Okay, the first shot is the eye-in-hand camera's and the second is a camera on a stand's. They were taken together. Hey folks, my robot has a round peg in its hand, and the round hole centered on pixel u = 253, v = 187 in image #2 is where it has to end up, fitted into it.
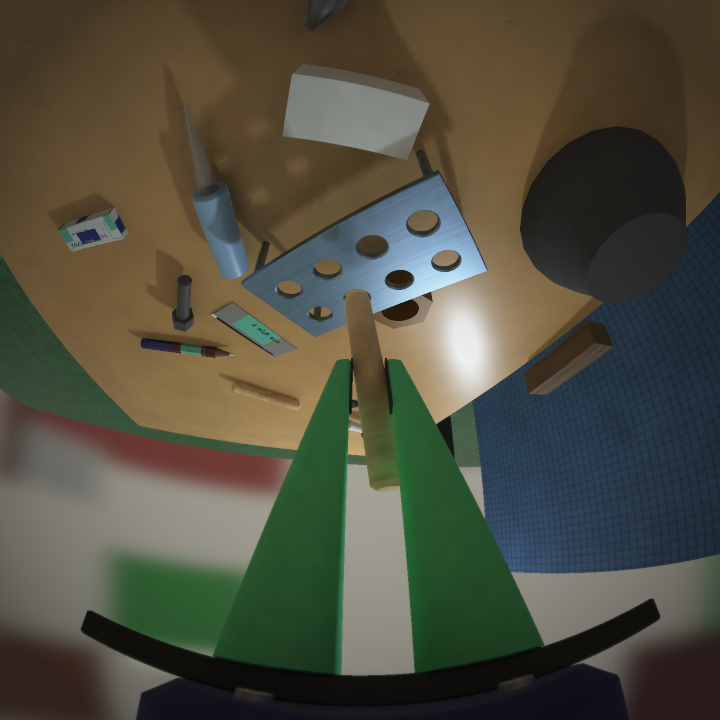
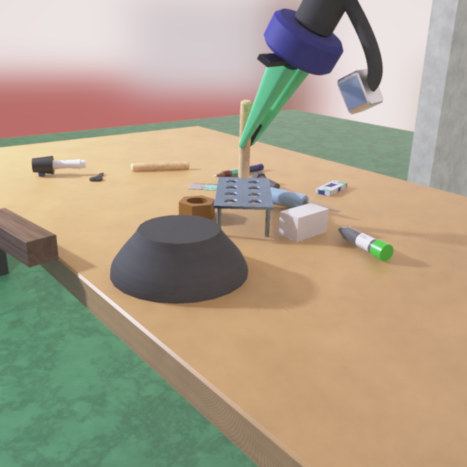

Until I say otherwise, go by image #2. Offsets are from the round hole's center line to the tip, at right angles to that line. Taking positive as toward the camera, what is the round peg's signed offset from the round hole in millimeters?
+9 mm
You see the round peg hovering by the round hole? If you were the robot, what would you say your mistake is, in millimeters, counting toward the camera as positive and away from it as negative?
+9 mm
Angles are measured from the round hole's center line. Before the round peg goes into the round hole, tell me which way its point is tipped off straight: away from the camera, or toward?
Away
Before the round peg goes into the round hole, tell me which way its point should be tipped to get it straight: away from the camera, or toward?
Toward
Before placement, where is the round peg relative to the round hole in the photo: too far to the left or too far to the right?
It's too far to the left.
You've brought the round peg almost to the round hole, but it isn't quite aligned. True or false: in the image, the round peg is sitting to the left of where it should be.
True
